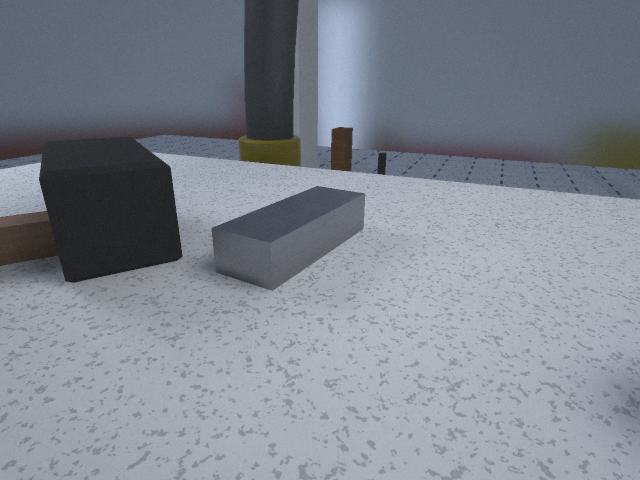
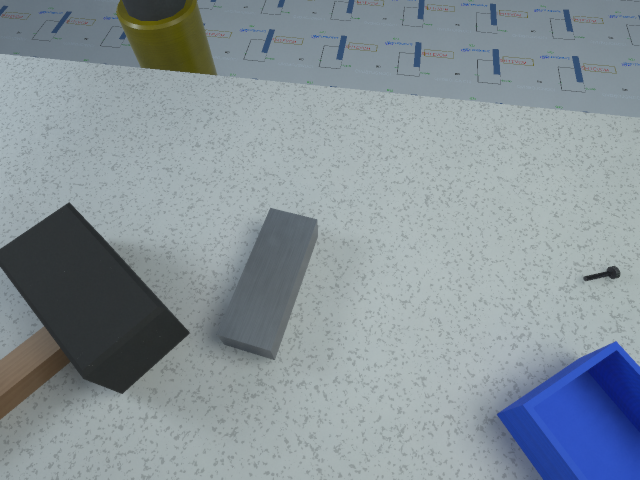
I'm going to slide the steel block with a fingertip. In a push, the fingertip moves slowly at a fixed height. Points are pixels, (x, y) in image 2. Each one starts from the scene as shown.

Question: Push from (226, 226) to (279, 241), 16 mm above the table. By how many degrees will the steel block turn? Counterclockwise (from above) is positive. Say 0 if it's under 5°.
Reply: -22

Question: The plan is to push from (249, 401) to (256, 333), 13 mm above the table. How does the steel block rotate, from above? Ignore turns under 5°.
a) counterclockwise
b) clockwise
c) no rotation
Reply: c

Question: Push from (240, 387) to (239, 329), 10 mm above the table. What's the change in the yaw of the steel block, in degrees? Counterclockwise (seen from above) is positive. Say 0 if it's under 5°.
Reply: -11

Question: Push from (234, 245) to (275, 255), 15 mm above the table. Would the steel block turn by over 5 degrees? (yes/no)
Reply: yes

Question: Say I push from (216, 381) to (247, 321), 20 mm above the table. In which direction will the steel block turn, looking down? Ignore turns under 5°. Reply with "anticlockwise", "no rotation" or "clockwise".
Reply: no rotation

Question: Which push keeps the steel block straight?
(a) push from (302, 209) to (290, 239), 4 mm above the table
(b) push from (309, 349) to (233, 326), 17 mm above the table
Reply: (a)

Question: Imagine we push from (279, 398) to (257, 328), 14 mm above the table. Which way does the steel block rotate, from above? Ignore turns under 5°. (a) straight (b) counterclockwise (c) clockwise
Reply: c

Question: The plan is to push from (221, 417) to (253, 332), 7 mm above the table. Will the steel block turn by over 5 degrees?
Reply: No

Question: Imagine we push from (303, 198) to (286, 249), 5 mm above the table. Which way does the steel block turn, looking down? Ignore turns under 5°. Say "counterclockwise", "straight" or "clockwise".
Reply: straight

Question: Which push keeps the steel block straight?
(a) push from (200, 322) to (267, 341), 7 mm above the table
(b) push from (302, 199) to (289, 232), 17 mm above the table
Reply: (b)

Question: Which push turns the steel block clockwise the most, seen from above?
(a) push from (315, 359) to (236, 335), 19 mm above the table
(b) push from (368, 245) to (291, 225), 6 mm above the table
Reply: (a)
